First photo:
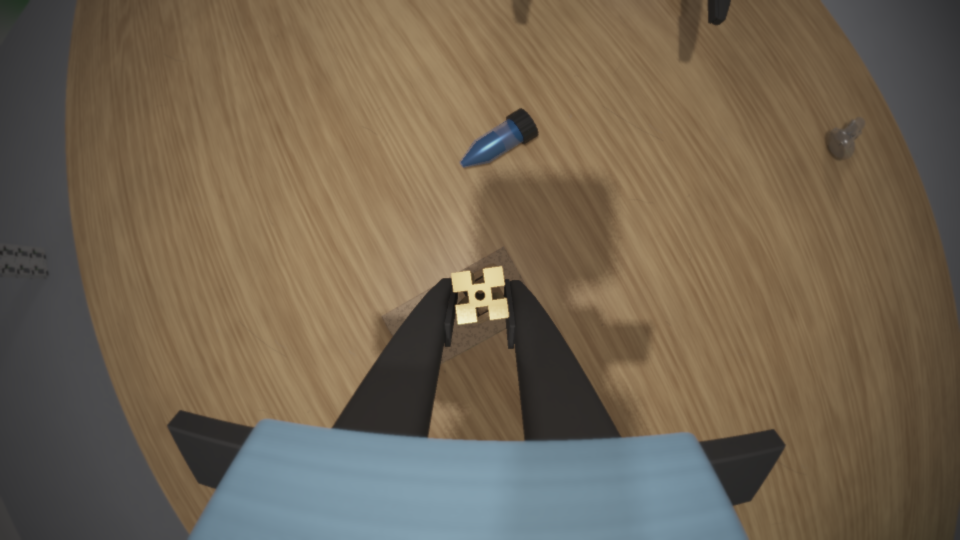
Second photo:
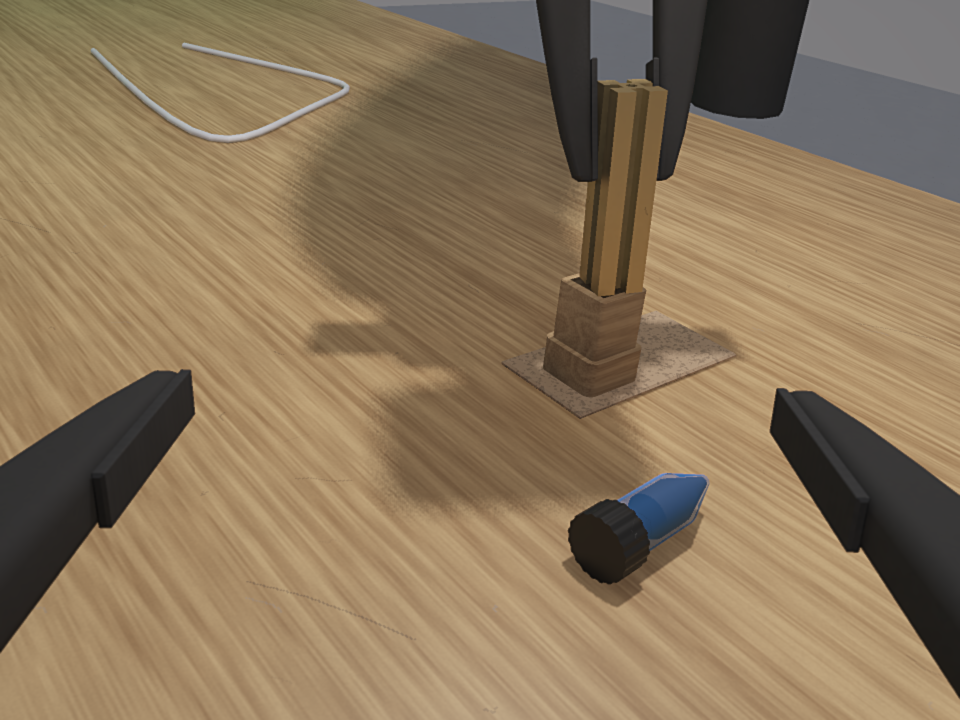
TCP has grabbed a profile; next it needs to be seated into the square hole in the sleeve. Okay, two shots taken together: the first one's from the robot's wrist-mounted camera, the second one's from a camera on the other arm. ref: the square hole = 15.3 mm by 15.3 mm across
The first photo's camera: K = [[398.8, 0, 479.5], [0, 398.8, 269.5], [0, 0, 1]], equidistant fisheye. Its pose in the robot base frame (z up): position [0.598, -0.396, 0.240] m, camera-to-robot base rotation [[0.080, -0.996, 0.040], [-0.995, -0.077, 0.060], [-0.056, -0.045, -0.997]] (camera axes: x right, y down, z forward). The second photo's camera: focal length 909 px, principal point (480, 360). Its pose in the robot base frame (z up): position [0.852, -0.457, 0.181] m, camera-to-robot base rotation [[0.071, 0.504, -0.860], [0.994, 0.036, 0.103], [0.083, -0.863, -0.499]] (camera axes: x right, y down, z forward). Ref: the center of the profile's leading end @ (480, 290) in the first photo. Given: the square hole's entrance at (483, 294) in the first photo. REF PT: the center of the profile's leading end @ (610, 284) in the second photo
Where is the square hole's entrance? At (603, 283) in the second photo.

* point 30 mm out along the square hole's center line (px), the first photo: (480, 295)
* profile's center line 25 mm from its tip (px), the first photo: (480, 291)
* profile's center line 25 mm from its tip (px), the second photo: (618, 208)
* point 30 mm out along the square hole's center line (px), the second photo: (618, 193)
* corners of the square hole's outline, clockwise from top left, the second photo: (569, 279), (603, 269), (638, 288), (603, 298)
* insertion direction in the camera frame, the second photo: [-0.08, 0.86, 0.50]
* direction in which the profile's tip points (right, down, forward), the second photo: [-0.03, 0.87, 0.49]
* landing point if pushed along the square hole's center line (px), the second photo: (609, 286)
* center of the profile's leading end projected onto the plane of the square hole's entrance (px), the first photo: (480, 290)
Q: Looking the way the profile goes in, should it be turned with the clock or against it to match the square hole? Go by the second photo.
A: Against it
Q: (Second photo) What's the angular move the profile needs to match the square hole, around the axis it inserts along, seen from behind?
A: 22 degrees counterclockwise
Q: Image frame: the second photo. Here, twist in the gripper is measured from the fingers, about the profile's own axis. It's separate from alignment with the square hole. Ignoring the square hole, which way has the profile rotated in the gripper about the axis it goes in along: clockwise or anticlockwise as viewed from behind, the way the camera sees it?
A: anticlockwise
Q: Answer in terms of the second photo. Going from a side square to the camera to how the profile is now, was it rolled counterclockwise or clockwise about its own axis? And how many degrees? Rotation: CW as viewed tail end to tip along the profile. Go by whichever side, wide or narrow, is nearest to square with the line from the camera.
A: 26 degrees counterclockwise
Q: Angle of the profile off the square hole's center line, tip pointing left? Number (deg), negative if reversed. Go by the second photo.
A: -3
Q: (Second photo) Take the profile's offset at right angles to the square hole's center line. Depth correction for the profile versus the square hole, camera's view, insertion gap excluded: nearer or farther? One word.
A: farther
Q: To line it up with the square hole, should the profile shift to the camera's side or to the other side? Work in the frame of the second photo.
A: the other side
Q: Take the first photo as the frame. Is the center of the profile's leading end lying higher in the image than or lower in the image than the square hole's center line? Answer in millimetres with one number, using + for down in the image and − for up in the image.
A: -1.9
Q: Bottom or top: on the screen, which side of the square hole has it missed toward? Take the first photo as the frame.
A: top
